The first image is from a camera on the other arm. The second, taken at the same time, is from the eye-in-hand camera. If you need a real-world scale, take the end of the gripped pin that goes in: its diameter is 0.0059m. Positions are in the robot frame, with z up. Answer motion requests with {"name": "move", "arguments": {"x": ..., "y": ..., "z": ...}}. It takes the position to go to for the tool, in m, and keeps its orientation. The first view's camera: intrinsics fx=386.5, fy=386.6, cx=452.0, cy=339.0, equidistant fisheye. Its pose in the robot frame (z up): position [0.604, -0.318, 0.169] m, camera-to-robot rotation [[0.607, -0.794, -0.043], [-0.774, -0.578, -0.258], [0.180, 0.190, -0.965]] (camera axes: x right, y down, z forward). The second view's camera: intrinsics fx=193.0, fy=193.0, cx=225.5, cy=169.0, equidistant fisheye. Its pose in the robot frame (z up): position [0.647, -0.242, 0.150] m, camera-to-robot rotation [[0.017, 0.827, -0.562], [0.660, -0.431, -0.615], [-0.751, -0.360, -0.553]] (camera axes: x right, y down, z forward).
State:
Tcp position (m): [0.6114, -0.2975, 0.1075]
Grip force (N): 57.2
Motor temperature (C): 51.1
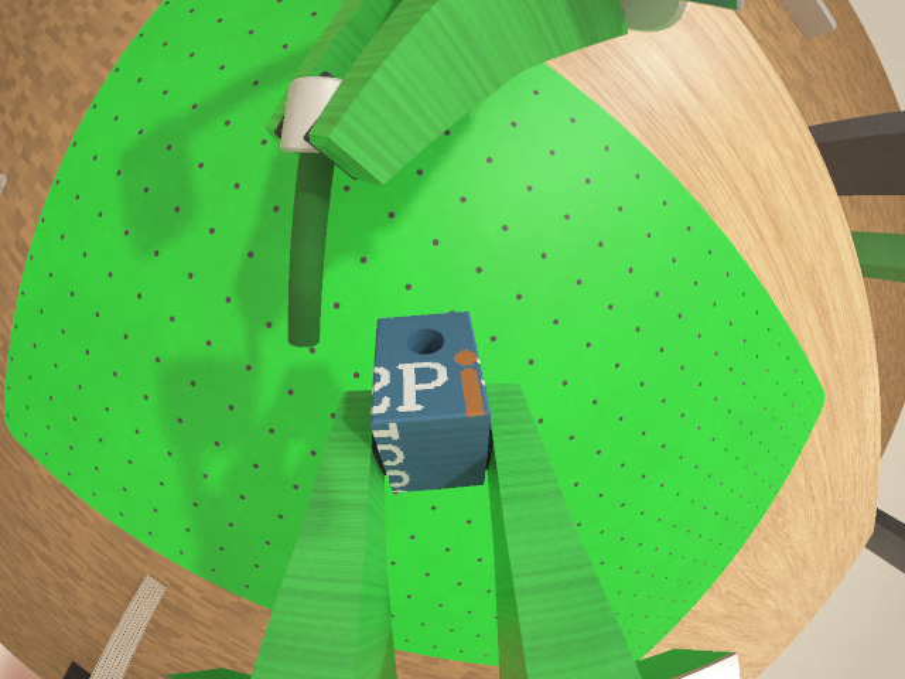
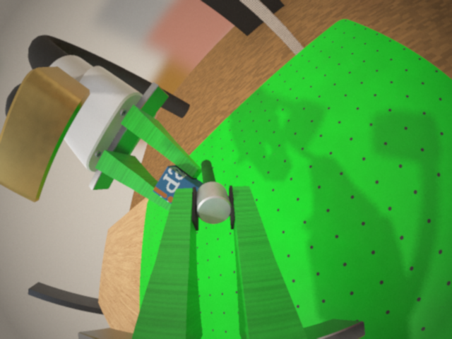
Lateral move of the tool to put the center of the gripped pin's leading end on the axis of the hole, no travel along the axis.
{"name": "move", "arguments": {"x": 0.6255, "y": -0.3143, "z": 0.1113}}
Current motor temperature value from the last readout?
51.1 C
